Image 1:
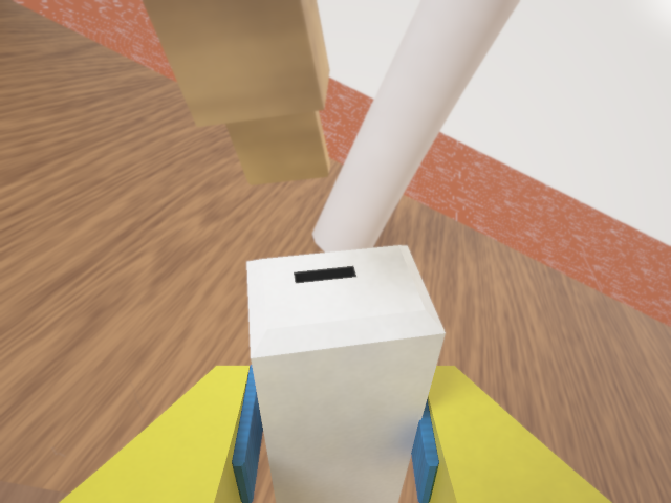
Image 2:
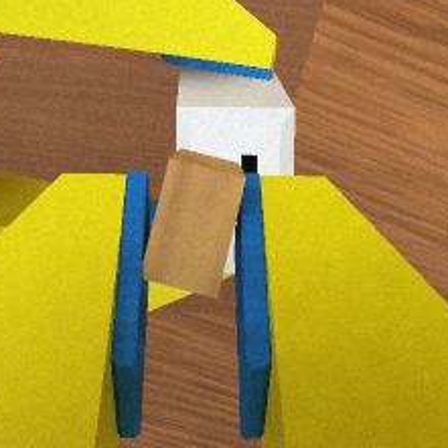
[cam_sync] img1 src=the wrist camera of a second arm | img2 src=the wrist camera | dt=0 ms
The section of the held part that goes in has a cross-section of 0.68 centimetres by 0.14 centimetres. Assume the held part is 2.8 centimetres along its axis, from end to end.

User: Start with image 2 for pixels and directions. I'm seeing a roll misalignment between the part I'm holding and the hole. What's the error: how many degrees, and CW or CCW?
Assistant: 13° CW
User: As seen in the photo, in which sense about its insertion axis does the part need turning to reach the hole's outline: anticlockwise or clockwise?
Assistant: anticlockwise
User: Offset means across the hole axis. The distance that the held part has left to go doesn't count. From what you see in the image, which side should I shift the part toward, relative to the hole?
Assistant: The right
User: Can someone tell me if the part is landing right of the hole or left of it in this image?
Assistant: It's landing left of it.
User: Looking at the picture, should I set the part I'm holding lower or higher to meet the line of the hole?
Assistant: lower
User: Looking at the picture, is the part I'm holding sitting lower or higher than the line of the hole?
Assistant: higher
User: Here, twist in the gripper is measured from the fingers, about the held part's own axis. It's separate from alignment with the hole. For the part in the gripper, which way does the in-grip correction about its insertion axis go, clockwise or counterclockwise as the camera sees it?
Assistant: counterclockwise
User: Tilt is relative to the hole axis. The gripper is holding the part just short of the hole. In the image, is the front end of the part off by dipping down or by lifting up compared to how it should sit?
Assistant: down
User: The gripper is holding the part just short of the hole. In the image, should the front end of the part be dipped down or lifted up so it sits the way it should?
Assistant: up
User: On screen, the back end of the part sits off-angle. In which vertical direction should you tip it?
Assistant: Down
